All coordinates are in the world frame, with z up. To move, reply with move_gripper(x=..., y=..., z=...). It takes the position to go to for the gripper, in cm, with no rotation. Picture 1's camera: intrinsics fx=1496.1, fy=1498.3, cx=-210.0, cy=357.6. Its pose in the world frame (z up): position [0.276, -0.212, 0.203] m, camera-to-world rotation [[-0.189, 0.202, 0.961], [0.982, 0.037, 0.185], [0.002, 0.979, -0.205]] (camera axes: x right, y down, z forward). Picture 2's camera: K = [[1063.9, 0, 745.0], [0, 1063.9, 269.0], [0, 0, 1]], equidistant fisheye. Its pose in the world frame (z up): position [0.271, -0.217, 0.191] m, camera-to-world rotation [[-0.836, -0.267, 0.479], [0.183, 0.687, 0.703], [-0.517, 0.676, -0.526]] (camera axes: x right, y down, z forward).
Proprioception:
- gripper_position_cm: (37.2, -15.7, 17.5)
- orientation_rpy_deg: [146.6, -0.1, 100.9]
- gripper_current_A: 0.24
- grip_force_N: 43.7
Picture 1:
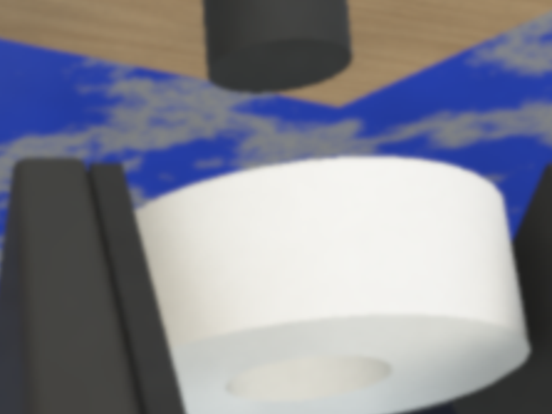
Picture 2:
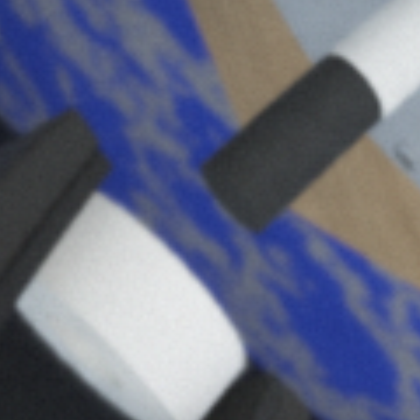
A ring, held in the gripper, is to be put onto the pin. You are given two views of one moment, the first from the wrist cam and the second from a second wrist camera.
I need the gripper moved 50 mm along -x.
move_gripper(x=32.2, y=-15.7, z=17.5)

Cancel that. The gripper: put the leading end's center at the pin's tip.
move_gripper(x=37.1, y=-15.8, z=16.2)

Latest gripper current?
0.24 A
